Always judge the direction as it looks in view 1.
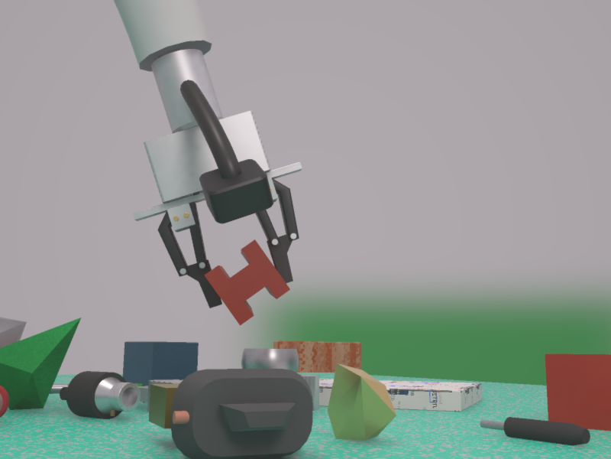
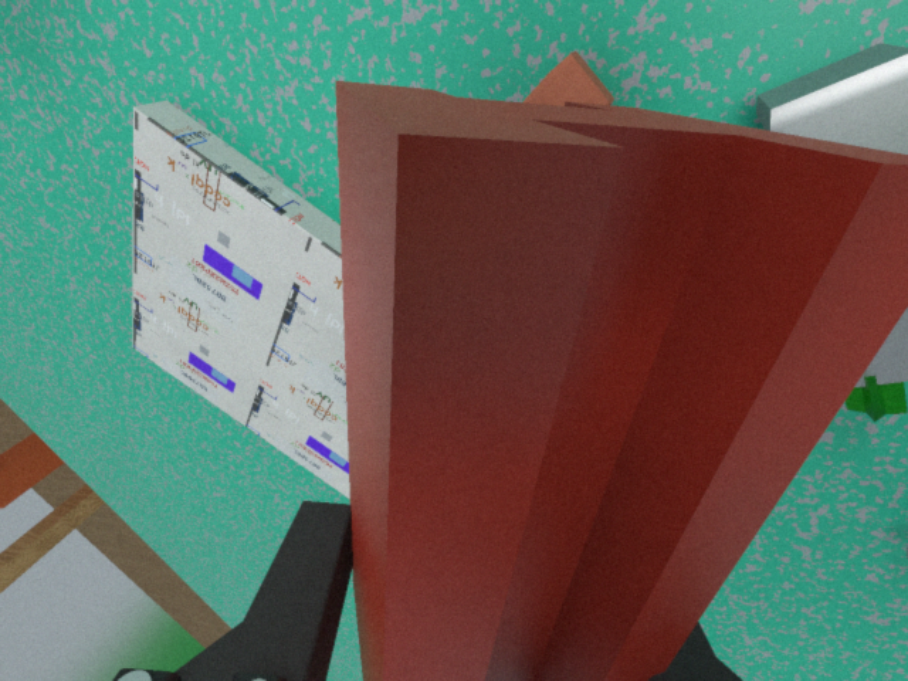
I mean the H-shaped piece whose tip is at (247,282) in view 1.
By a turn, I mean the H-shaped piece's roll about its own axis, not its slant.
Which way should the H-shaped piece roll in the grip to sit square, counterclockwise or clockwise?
Clockwise
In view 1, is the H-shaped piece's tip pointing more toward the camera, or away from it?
Toward
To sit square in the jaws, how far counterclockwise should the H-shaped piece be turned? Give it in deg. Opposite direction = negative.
-18
